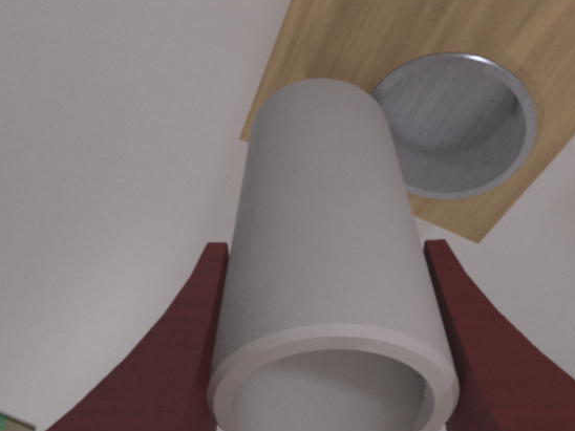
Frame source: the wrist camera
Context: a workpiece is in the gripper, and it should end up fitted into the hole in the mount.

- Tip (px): (319, 141)
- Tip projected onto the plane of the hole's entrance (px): (323, 129)
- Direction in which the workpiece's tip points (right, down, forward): [-0.01, -0.55, 0.83]
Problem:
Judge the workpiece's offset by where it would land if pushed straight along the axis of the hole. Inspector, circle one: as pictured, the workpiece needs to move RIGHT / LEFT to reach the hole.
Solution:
Right
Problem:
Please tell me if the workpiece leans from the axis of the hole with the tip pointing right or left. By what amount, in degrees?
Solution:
12 degrees left
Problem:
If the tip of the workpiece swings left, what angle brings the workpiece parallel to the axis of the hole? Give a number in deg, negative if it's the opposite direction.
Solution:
-12
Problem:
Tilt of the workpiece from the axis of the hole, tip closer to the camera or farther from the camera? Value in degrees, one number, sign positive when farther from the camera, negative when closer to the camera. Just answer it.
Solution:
1
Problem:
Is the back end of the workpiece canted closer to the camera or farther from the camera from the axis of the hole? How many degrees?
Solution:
1 degree closer
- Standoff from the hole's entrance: 0.005 m
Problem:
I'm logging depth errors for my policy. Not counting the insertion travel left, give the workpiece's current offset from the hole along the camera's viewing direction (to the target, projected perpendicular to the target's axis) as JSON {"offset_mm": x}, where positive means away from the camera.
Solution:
{"offset_mm": 3}
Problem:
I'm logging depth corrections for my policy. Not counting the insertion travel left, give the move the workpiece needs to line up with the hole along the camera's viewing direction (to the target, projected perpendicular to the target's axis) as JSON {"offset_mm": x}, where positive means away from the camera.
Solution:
{"offset_mm": -3}
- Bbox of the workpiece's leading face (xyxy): [250, 78, 389, 195]
